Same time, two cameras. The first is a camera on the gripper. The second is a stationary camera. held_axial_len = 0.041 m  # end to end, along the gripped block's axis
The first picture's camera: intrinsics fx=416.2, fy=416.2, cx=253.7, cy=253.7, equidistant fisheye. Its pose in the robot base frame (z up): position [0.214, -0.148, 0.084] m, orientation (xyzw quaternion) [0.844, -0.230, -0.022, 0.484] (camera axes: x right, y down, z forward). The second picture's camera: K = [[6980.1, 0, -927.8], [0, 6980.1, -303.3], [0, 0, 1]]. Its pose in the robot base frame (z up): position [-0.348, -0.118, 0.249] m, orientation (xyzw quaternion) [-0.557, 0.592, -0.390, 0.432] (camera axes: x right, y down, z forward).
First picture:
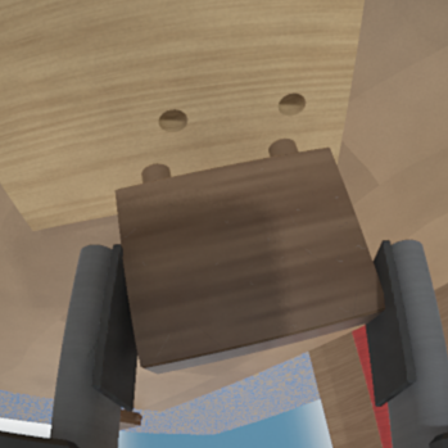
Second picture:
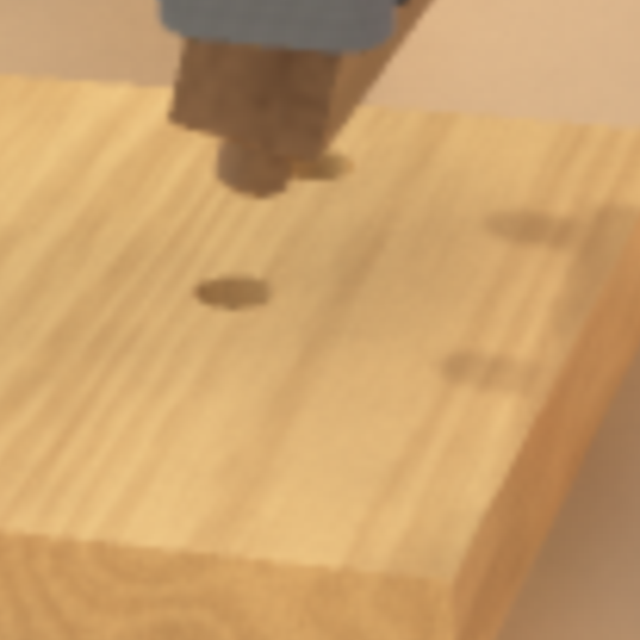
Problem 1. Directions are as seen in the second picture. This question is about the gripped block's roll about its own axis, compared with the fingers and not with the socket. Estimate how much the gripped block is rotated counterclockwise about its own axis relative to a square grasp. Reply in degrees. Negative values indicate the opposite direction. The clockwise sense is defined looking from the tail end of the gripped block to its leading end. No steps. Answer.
-1

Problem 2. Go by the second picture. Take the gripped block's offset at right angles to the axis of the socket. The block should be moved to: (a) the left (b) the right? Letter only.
a

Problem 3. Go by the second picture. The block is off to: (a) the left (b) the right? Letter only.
b

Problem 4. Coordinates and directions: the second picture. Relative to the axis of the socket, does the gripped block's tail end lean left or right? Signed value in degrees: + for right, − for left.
12

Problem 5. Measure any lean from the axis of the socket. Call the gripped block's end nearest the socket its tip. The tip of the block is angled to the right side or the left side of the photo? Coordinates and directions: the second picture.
It is angled to the left side.

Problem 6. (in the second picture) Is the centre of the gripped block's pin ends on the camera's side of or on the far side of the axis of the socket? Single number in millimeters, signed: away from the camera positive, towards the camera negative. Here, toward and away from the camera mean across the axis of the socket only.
-6

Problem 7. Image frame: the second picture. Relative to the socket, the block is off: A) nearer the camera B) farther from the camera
A
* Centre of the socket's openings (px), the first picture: (233, 111)
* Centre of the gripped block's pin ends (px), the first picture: (218, 156)
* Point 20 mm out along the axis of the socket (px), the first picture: (248, 173)
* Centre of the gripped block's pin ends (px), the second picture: (290, 129)
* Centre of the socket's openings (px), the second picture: (275, 227)
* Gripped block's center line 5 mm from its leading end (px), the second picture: (301, 75)
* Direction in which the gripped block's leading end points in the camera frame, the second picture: [-0.14, 0.93, 0.35]
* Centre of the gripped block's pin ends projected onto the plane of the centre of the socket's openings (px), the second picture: (293, 253)
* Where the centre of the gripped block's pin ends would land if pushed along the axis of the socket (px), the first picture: (212, 124)
